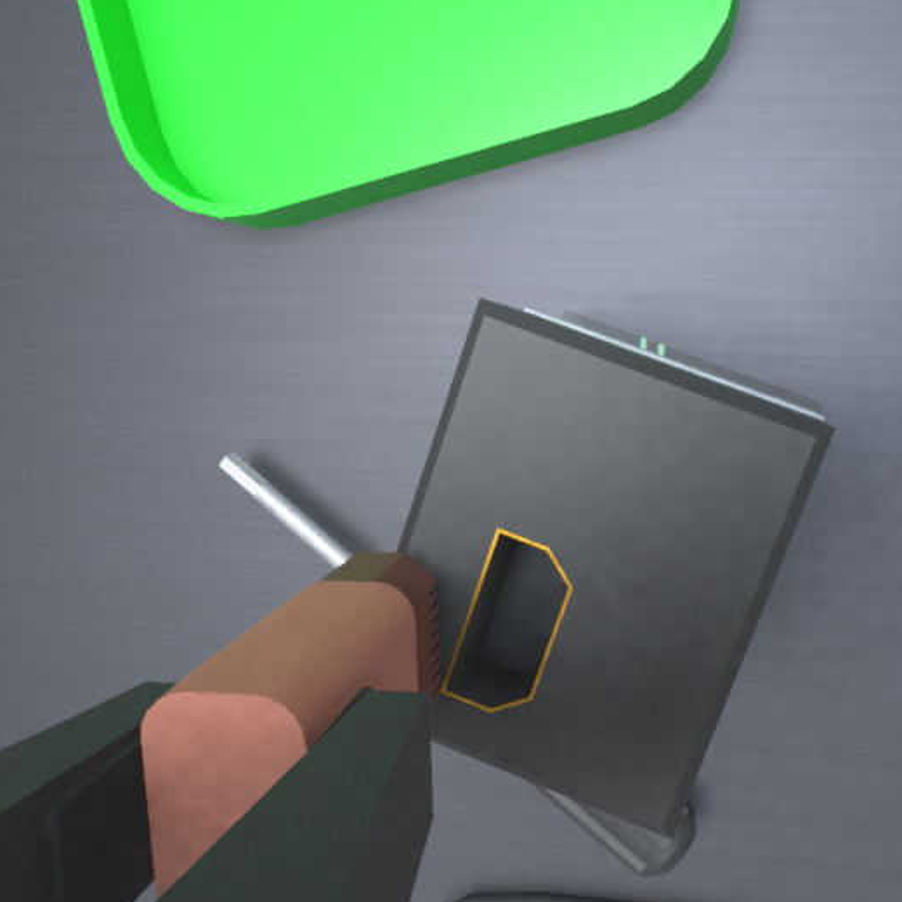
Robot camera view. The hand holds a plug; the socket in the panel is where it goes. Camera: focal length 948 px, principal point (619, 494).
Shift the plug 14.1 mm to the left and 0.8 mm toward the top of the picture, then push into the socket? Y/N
No. That move goes the wrong way. Tilt the plug's back end 3° to the left and 5° toward the top of the picture, pivoting on its tip. Turn it 19° clockwise, as seen from its back end. Move the plug 14.1 mm to the right and 0.8 mm toward the top of the picture. Then guide it straight in.
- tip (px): (401, 633)
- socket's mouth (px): (510, 627)
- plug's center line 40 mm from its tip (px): (266, 787)
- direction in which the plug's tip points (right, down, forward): [0.08, -0.20, 0.98]
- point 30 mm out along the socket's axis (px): (434, 705)
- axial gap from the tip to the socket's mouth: 2.0 mm
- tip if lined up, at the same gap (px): (506, 631)
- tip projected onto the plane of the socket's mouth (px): (406, 629)
